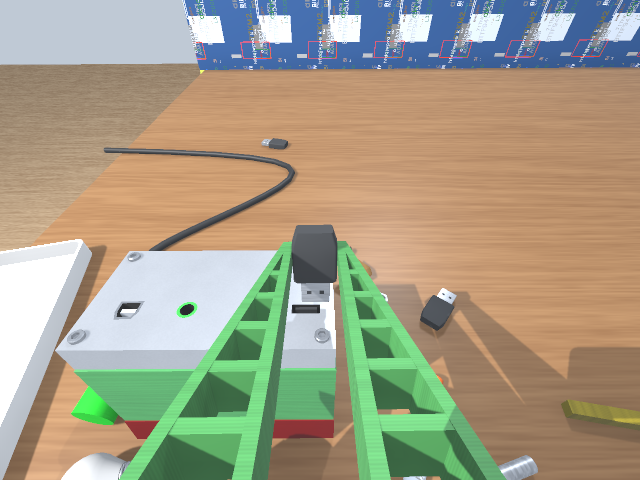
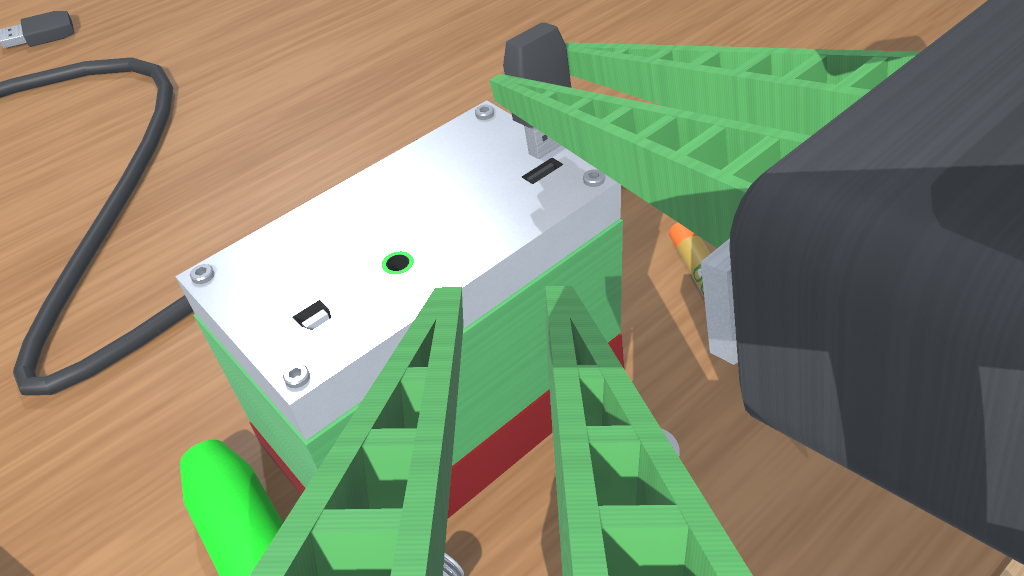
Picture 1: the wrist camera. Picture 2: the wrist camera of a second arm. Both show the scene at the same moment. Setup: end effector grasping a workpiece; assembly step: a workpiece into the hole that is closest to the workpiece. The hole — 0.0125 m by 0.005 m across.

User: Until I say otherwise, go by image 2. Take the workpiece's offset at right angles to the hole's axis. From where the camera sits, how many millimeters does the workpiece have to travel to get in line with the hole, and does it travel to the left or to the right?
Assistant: 2.2 mm, to the left
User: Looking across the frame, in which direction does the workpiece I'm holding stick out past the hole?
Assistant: To the right.
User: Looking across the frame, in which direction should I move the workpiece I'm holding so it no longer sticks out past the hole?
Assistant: To the left.
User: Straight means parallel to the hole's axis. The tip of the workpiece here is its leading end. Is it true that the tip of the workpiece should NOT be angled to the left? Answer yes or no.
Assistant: no
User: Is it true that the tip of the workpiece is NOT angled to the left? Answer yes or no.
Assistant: yes
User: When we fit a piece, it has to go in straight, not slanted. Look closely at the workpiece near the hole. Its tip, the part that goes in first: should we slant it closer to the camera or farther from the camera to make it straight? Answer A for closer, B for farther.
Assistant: B
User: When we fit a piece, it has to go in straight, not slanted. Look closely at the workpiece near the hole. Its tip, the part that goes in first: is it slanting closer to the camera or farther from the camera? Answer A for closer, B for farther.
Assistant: A
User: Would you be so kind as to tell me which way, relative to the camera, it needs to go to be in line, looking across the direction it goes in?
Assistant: Toward the camera
